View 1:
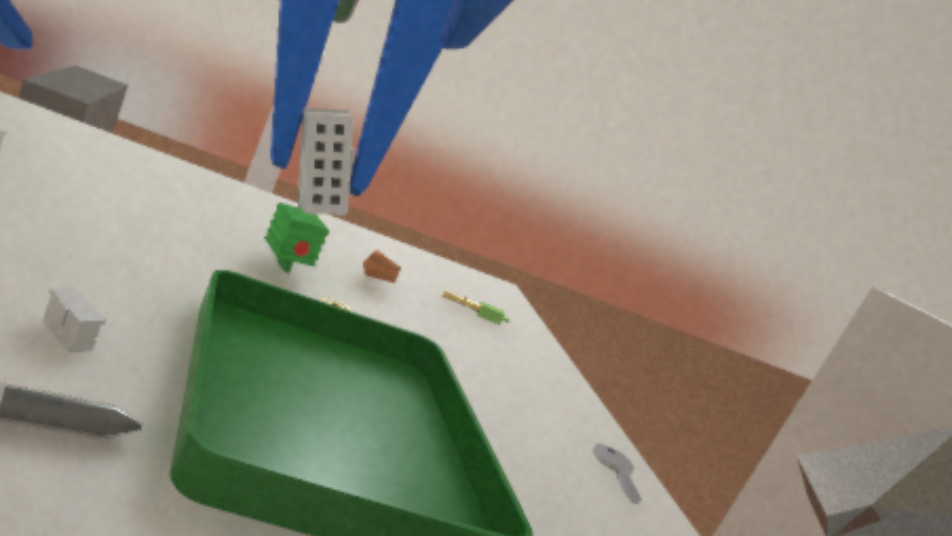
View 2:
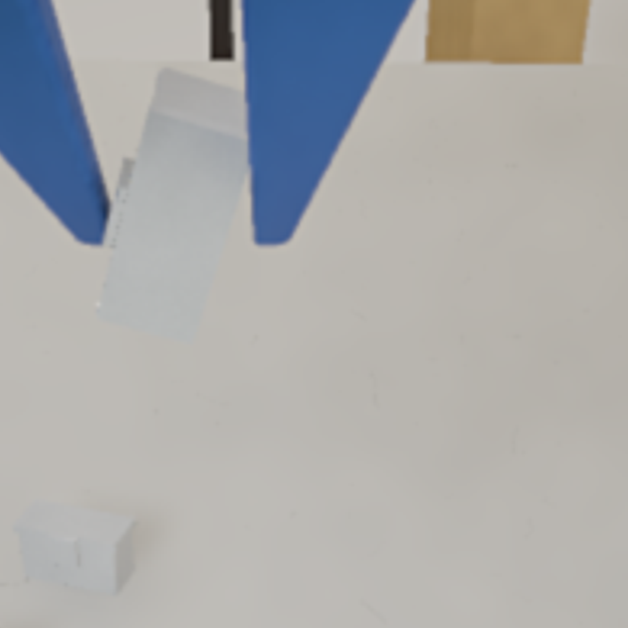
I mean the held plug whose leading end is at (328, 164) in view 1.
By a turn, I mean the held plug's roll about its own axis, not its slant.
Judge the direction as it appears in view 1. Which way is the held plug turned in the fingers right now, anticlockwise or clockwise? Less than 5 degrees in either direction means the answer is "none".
Anticlockwise
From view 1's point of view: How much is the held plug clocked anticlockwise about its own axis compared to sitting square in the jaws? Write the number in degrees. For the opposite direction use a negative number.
18
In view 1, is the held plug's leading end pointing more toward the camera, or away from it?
Toward
